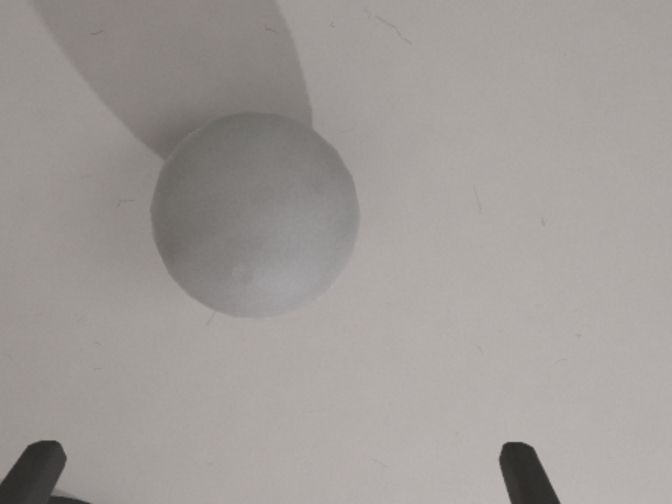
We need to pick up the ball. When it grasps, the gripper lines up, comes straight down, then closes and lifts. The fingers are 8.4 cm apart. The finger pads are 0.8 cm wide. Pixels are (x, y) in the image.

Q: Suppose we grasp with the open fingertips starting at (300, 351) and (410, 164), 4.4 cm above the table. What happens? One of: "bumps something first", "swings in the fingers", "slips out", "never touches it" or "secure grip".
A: slips out
